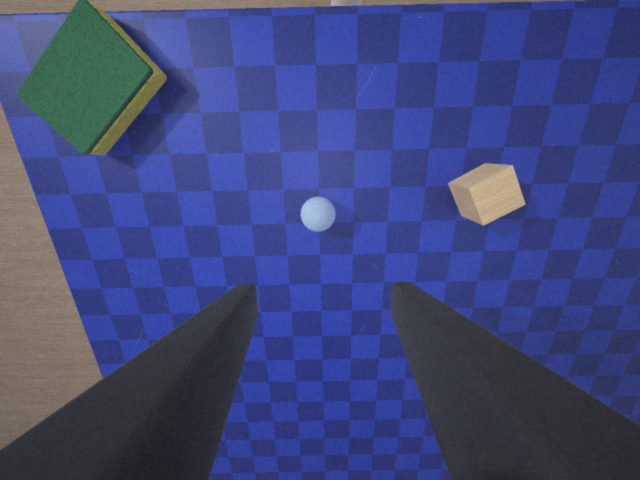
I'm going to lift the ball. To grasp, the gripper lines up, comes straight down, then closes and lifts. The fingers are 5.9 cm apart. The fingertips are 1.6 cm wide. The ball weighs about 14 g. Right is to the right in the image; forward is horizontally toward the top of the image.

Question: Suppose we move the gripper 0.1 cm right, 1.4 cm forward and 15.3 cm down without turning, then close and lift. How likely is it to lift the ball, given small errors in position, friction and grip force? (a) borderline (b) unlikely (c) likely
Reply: a
